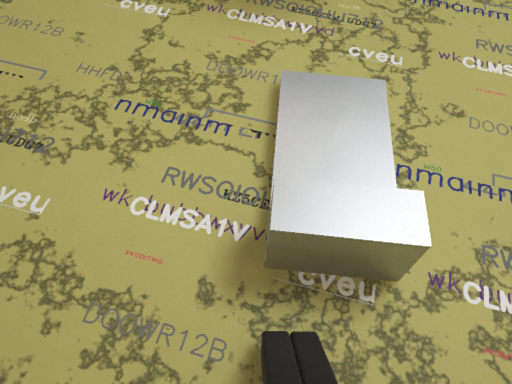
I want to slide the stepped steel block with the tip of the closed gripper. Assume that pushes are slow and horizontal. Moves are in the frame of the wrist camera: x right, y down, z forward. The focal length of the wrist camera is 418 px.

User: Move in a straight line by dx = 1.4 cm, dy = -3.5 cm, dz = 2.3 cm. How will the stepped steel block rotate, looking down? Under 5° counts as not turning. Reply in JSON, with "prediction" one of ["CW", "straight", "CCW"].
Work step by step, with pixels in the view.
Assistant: The push goes from [289, 346] to [316, 246].
In the view, it goes mostly up.
The center of mass is at [335, 182]. Projected to the push's height, it's at [332, 189].
The push's line passes through the center of mass.
Pushing up, through the center of mass, slides it with almost no turn.
Answer: {"prediction": "straight"}
